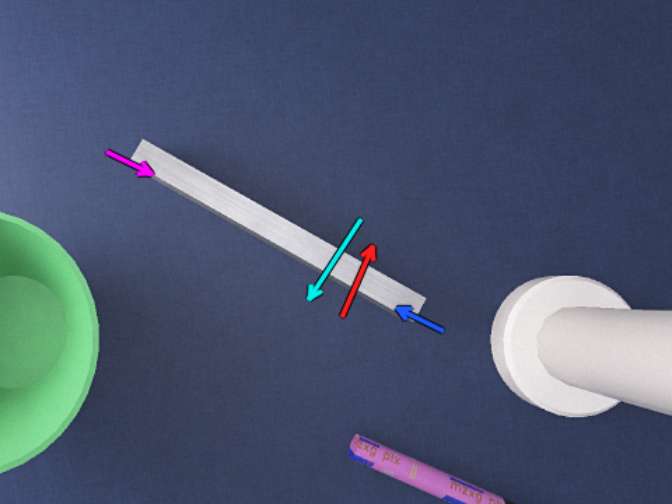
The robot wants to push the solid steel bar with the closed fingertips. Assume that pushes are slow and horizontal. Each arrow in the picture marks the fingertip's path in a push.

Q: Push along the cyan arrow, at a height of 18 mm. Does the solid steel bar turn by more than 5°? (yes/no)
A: yes
